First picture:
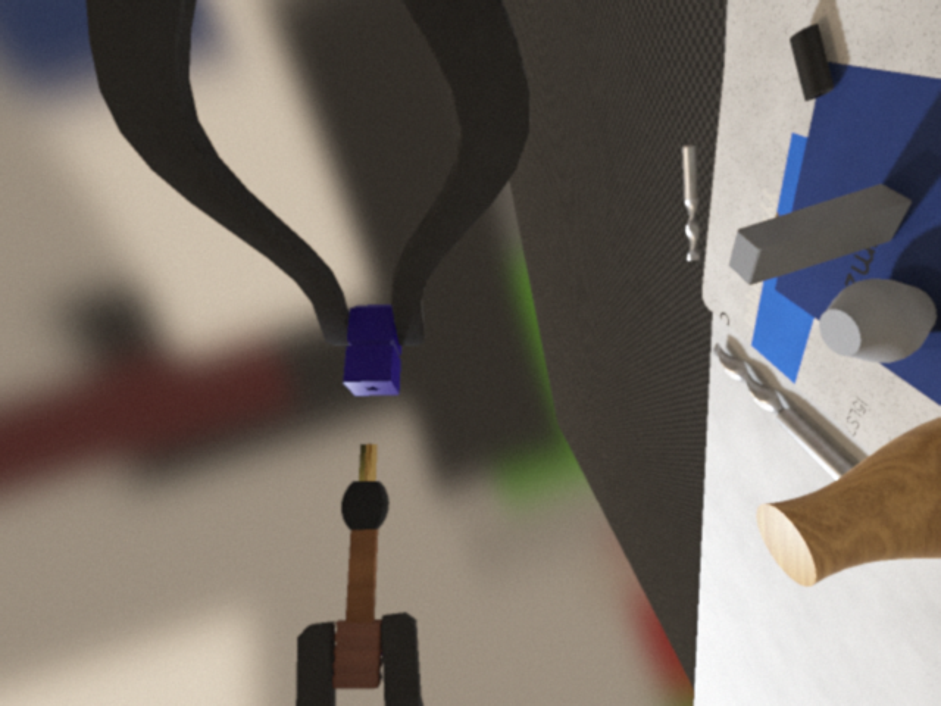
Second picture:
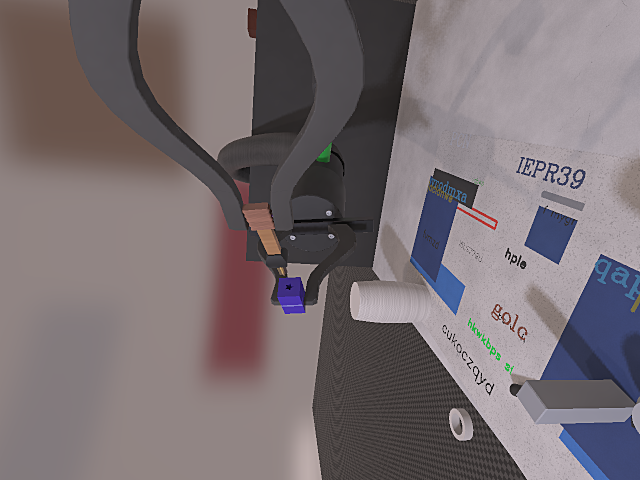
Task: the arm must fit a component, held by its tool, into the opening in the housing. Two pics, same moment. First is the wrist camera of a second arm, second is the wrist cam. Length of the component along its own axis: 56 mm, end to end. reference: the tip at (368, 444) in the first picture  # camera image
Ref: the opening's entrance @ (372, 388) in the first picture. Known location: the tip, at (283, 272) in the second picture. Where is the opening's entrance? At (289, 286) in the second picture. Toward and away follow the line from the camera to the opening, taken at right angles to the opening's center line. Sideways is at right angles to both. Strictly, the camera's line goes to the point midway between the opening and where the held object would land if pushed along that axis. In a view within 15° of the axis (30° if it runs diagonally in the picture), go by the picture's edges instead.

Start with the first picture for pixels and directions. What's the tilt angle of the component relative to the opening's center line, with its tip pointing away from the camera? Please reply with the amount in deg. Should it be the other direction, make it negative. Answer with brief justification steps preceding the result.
If it were straight, the component would be seen about 80° from end-on
It's seen about 83° from end-on
Its rear end leans 83 - 80 = 3° away from the camera, so its tip points towards the camera
So: -3
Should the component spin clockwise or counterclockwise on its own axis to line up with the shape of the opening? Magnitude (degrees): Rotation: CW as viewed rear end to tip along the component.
Can't tell exactly from this view: somewhere between 27 degrees clockwise and 6 degrees counterclockwise. A closer look or another angle would help.
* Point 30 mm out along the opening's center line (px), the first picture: (365, 500)
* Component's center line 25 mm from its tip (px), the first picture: (363, 544)
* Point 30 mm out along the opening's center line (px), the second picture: (277, 257)
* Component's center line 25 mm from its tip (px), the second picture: (272, 247)
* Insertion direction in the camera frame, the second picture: [0.11, 0.61, 0.78]
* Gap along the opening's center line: 15.6 mm
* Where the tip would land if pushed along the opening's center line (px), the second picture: (289, 286)
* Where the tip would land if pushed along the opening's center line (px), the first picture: (372, 388)
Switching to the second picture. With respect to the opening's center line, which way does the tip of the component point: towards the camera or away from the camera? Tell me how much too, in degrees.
3 degrees away
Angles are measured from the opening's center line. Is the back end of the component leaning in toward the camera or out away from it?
toward
